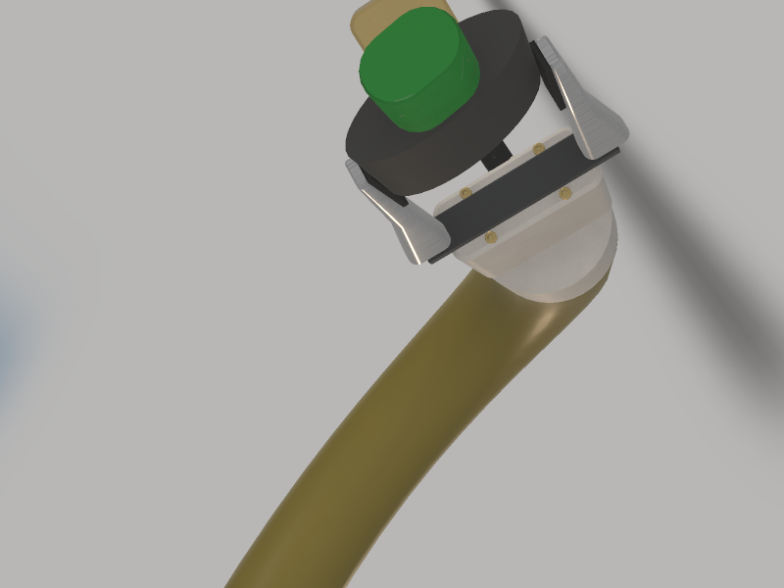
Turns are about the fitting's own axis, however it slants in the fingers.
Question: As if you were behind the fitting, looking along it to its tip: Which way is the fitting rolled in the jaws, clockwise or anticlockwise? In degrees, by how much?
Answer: Clockwise, 8 deg
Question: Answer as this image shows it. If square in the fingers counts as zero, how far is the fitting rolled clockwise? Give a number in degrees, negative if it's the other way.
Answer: -8
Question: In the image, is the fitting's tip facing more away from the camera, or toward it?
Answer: Toward
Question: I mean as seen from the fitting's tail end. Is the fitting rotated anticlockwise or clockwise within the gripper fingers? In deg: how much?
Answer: Clockwise, 8 deg
